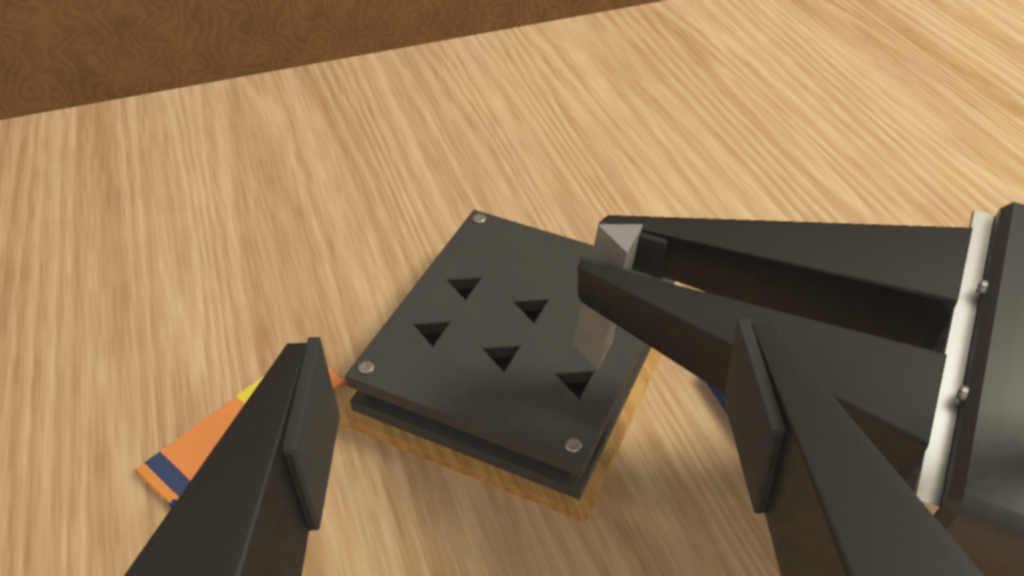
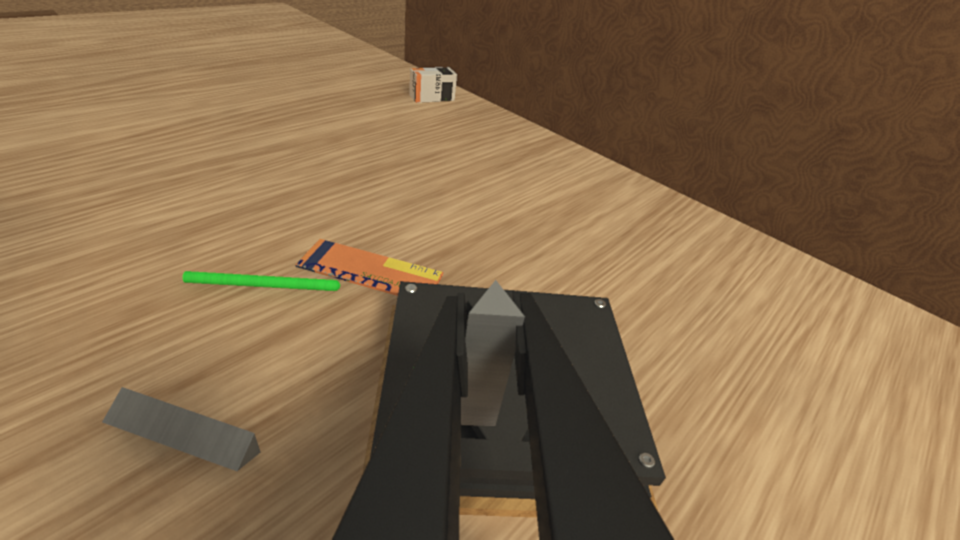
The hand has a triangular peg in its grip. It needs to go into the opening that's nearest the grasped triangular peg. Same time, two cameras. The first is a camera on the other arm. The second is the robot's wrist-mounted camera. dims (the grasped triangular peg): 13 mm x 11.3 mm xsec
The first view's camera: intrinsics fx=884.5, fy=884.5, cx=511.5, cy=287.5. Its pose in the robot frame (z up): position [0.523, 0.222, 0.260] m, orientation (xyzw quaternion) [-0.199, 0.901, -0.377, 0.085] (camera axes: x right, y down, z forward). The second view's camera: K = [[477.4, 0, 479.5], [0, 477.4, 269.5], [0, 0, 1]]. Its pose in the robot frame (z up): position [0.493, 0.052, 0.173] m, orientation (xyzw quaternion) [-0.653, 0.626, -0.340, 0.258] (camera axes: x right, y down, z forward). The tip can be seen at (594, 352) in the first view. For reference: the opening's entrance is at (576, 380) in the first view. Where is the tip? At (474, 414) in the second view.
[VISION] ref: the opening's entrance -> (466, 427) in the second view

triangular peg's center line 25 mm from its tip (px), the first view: (606, 302)
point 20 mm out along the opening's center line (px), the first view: (578, 341)
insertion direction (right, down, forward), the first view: [0.00, 0.71, 0.70]
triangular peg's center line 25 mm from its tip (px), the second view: (483, 371)
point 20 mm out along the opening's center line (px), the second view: (473, 392)
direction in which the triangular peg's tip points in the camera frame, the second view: [-0.10, 0.70, 0.71]
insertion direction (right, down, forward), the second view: [-0.12, 0.76, 0.64]
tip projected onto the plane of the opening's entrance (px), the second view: (469, 441)
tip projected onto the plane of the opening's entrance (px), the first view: (591, 384)

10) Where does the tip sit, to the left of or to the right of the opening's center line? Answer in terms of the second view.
right

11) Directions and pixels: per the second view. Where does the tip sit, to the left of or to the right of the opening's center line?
right

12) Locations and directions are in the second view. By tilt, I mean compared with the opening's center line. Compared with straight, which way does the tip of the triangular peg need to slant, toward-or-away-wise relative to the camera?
Toward the camera

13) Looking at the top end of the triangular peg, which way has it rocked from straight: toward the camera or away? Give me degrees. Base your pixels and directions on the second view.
Toward the camera, 6°

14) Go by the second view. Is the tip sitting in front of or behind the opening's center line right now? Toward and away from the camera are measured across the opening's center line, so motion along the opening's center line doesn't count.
in front

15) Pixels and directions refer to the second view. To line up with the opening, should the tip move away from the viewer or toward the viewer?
away

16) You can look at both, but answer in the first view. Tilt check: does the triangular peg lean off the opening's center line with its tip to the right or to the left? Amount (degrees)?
5 degrees left

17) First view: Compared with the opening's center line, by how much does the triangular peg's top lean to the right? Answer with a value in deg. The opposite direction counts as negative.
5
